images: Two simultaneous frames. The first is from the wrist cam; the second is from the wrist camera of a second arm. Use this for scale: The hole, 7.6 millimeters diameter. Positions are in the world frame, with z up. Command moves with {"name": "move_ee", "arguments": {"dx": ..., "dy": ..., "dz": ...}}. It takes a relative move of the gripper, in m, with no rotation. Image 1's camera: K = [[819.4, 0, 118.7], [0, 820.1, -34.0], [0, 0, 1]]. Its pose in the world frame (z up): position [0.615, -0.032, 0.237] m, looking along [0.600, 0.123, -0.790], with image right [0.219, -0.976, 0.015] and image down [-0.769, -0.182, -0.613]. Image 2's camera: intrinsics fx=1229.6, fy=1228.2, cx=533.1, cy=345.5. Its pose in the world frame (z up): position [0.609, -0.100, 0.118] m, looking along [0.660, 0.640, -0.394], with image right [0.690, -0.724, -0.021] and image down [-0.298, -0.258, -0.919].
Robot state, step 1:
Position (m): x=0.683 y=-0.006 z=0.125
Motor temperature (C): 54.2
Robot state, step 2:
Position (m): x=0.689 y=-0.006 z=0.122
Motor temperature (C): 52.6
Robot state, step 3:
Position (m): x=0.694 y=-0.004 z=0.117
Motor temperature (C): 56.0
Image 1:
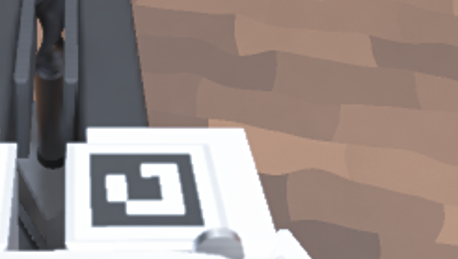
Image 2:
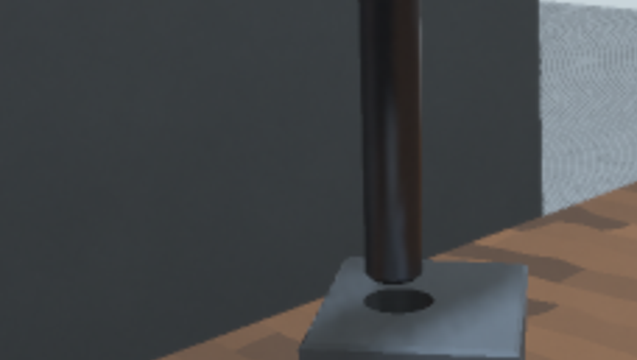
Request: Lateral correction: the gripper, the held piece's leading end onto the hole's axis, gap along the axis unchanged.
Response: {"name": "move_ee", "arguments": {"dx": 0.000, "dy": 0.000, "dz": 0.000}}

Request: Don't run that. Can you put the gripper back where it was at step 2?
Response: {"name": "move_ee", "arguments": {"dx": -0.005, "dy": -0.002, "dz": 0.005}}
